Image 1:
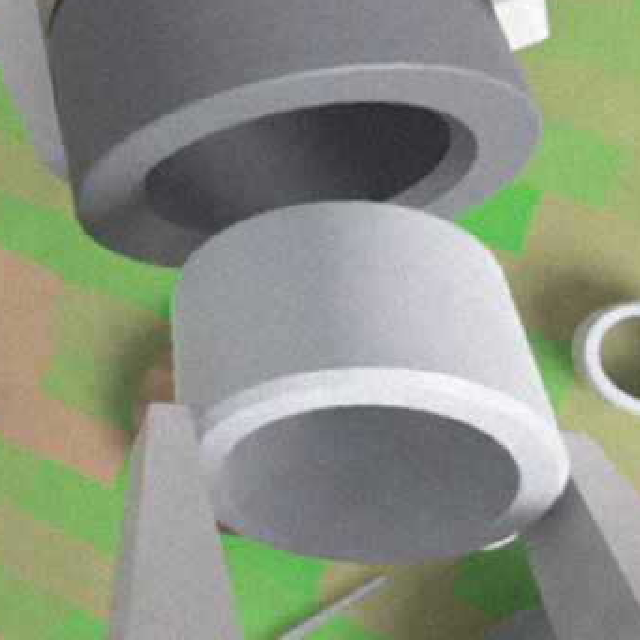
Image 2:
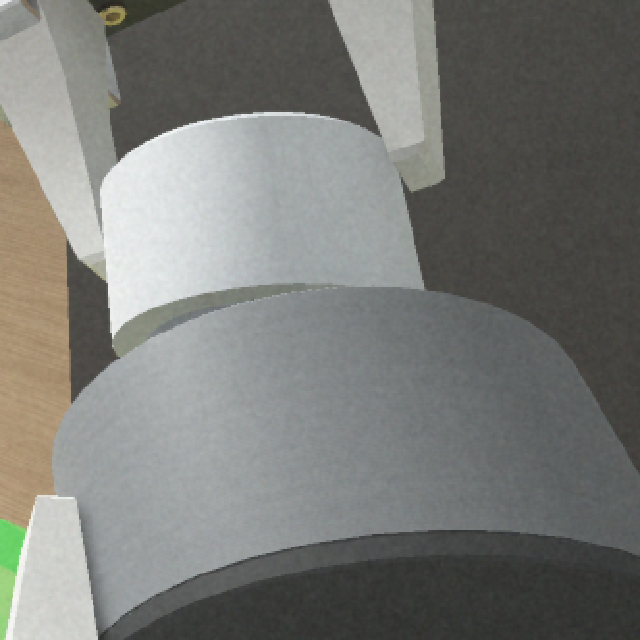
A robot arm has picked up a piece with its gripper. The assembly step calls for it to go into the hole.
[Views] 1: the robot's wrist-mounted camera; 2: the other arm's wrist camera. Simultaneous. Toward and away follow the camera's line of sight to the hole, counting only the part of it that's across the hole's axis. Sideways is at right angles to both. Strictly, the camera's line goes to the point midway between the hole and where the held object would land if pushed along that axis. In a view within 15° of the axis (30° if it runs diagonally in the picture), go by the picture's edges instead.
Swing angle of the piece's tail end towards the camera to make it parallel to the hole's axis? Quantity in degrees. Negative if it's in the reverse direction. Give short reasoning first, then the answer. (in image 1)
If it were straight, the piece would be seen about 72° from end-on
It's seen about 52° from end-on
Its tail end leans 72 - 52 = 20° towards the camera, so its leading end points away from the camera
So: -20
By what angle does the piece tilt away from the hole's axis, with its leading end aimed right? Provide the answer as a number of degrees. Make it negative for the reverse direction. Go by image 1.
4
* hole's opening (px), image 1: (294, 187)
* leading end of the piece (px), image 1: (330, 308)
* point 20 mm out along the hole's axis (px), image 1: (341, 355)
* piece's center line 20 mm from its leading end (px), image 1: (363, 476)
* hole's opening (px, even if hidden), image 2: (301, 449)
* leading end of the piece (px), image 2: (264, 339)
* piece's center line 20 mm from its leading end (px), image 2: (241, 183)
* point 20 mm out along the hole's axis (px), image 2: (254, 304)
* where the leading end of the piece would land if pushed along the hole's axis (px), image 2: (299, 449)
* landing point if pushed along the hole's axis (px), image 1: (296, 187)
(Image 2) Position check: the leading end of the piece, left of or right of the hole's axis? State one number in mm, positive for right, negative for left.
-0.2
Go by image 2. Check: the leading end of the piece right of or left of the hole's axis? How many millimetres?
left, 0.2 mm
